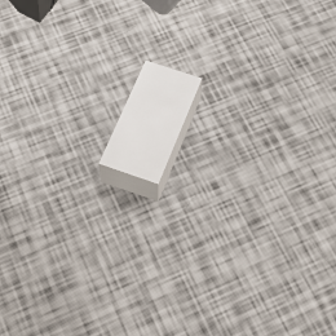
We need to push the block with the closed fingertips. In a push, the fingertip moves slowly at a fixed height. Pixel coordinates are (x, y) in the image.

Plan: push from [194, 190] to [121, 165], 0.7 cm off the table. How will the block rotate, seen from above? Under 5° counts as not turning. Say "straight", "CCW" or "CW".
CW

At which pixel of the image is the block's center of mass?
[151, 129]

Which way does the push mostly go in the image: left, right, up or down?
left
